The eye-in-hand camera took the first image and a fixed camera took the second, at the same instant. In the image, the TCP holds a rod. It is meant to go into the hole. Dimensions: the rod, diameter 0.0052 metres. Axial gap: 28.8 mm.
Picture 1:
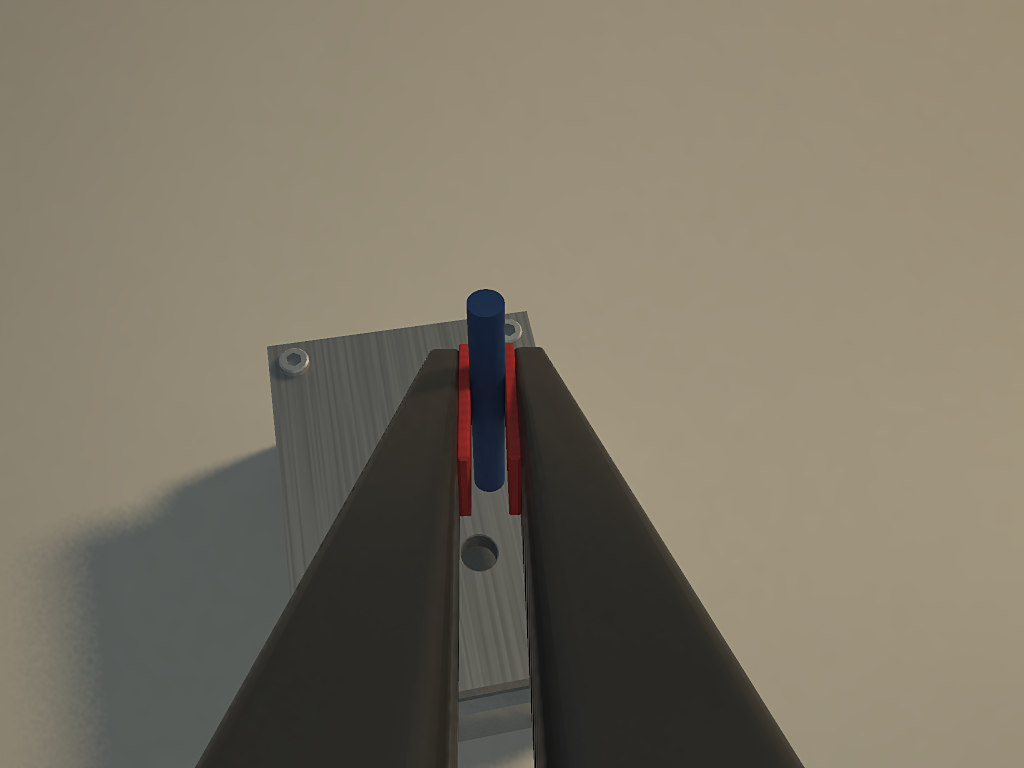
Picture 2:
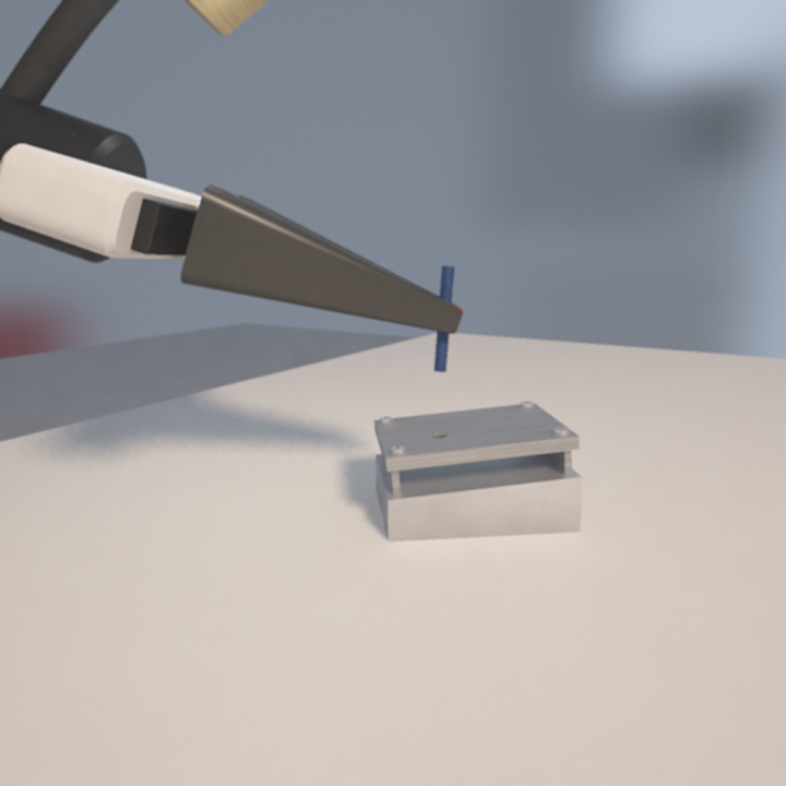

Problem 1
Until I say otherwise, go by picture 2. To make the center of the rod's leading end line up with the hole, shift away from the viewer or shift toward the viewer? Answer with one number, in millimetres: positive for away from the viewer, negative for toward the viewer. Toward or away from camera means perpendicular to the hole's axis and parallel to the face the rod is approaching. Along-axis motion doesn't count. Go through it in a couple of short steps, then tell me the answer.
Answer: Picture 2: tip at [440, 371], hole at [438, 436]
Picture 1: tip at [489, 479], hole at [479, 552]
Let g be the gap along the axis, d the offset away from picture 2's camera, and s the offset to the right in picture 2
s ≈ 2.3 mm
In picture 2 it looks 27.2 mm out along the axis: 0.95 g + 0.3 d = 27.2
In picture 1 it looks 0.8 mm across the axis (right is positive): -1.0 d - 0.1 s = 0.8
Solving: g = 29.0 mm, d = -1.0 mm
Answer: 1.0
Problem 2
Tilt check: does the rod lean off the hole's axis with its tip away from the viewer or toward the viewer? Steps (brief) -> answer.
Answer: If it were straight, the rod would be seen about 78° from end-on
It's seen about 81° from end-on
Its rear end leans 81 - 78 = 3° away from the viewer, so its tip points toward the viewer
Answer: Toward
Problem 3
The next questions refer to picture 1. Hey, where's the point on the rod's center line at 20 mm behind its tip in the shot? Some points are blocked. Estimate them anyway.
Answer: [487, 407]
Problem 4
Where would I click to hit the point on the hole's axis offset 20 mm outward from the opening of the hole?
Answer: [482, 511]
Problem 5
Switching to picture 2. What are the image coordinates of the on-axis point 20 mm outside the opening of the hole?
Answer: [435, 391]
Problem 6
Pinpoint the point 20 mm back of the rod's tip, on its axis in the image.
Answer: [443, 323]
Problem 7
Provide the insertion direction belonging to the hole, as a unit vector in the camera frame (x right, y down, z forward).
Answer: [0.08, 0.97, 0.23]
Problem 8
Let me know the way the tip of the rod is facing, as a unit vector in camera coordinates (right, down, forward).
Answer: [-0.06, 0.98, 0.20]
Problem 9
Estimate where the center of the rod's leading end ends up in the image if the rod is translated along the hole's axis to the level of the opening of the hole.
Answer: [444, 436]
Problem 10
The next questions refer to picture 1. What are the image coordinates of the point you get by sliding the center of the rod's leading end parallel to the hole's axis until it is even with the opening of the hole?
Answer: [483, 541]
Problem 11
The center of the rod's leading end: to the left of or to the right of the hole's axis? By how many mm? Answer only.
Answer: 0.8 mm right
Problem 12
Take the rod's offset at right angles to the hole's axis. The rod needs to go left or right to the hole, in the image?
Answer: Left
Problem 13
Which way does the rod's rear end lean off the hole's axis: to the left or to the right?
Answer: Left
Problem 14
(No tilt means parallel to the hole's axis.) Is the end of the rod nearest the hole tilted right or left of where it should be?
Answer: right
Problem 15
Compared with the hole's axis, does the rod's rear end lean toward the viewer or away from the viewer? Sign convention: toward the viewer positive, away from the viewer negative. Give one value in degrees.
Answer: -8
